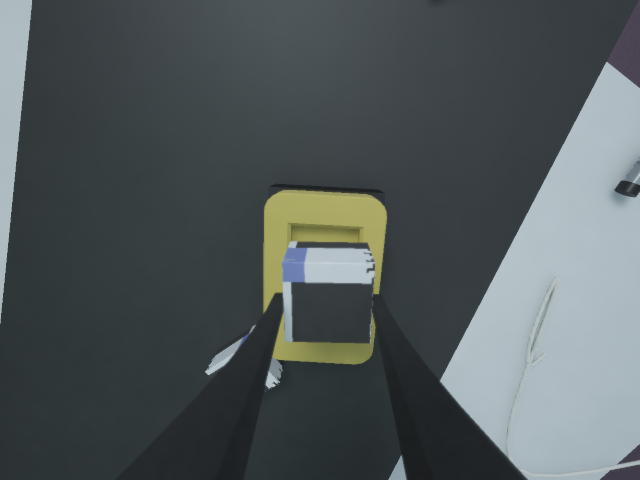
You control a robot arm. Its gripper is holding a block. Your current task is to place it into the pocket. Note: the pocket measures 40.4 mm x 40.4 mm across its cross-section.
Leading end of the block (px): [328, 277]
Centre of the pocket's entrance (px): [323, 261]
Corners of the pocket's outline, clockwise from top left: [290, 226], [360, 230], [354, 294], [288, 291]
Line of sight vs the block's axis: 23.7°
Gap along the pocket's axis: 23.8 mm
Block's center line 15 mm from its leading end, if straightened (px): [328, 288]
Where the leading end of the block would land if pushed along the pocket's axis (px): [328, 263]
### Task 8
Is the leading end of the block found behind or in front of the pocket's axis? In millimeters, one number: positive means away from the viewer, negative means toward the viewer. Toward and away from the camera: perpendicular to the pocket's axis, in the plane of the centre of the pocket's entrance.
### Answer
0.8
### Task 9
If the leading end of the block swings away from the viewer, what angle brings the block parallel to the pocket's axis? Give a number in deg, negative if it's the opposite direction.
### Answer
3.1
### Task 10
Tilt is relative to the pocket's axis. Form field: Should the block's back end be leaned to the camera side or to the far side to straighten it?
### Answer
The back end should be leaned 3.1° to the camera side.
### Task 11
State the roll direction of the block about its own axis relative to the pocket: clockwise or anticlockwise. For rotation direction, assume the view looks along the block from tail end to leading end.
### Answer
Anticlockwise
